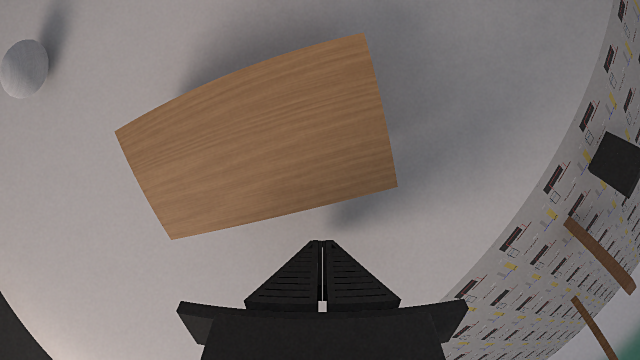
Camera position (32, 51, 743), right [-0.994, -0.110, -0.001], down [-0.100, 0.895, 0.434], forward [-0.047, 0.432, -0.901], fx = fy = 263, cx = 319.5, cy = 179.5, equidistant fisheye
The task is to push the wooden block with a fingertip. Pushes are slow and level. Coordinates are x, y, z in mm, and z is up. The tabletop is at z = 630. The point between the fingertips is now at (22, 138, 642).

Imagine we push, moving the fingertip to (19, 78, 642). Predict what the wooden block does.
It slides, and turns counterclockwise by about 30° (seen from above).

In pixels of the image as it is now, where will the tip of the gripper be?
(347, 132)

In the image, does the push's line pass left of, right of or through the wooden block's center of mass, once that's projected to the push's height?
Right of it
